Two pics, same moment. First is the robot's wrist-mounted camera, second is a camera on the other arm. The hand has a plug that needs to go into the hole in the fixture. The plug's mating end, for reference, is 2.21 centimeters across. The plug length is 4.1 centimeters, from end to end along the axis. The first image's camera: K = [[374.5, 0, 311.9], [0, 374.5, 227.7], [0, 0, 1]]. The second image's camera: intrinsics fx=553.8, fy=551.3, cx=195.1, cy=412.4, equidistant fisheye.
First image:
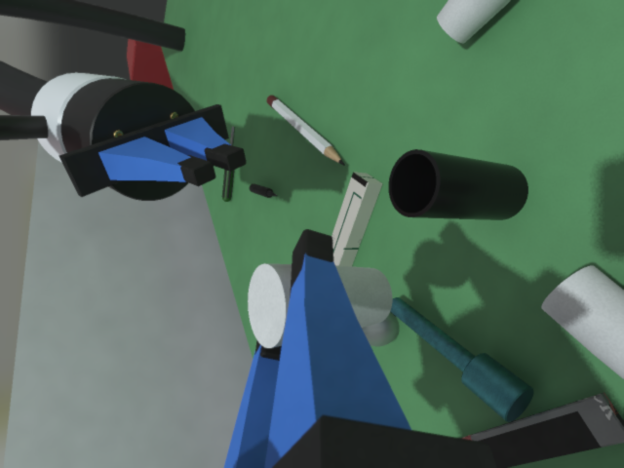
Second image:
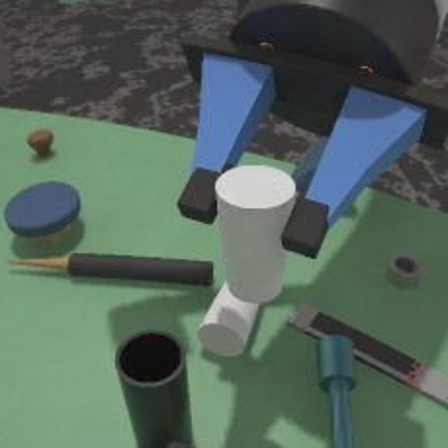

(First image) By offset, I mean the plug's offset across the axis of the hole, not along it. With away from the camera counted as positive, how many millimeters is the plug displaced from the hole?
-1.1 mm

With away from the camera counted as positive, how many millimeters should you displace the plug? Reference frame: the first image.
1.1 mm

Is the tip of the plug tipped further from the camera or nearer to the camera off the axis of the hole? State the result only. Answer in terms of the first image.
Further
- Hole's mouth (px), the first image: (412, 183)
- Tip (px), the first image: (372, 295)
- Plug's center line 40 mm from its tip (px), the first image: (268, 304)
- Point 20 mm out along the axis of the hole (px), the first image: (372, 179)
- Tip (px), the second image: (254, 283)
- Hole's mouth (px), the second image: (150, 357)
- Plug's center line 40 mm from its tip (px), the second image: (255, 188)
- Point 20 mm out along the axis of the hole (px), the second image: (143, 321)
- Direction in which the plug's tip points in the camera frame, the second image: [0.07, 0.53, 0.84]
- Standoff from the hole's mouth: 2.16 cm
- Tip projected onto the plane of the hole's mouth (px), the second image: (252, 324)
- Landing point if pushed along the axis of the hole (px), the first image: (415, 290)
